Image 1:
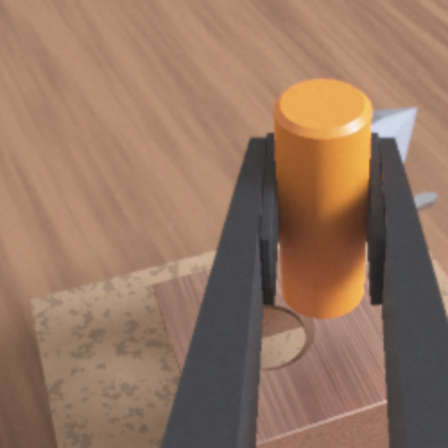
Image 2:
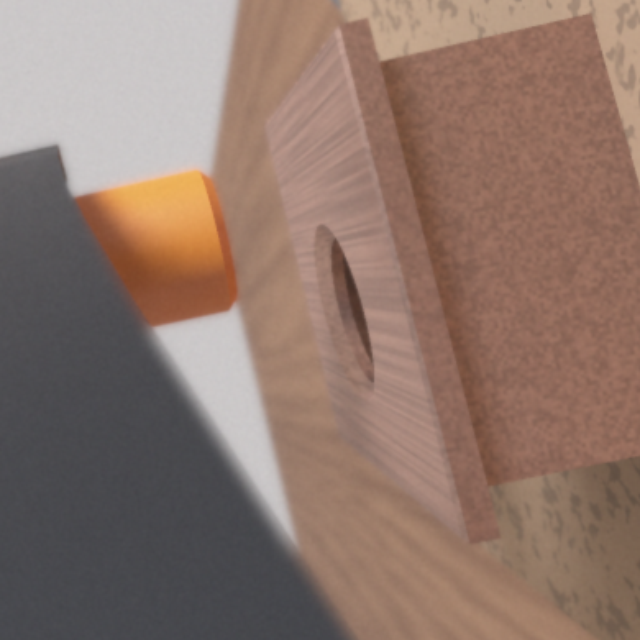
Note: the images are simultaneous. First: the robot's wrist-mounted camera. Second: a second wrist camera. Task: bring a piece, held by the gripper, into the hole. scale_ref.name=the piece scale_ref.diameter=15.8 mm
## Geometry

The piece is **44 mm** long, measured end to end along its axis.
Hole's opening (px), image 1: (264, 330)
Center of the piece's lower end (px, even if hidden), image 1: (322, 291)
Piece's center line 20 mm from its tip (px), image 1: (322, 213)
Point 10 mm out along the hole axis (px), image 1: (262, 296)
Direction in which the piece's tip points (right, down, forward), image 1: [0.00, 0.76, 0.65]
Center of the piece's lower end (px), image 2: (222, 237)
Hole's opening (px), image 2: (341, 312)
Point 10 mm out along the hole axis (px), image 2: (253, 331)
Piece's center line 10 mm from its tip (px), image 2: (132, 257)
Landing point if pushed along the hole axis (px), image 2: (326, 214)
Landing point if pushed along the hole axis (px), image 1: (322, 329)

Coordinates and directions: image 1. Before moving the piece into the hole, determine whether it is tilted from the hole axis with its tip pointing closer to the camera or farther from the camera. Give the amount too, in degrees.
0 degrees

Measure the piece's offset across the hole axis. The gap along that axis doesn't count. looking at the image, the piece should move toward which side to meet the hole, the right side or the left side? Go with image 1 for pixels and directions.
the left side

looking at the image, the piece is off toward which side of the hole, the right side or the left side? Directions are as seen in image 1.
the right side
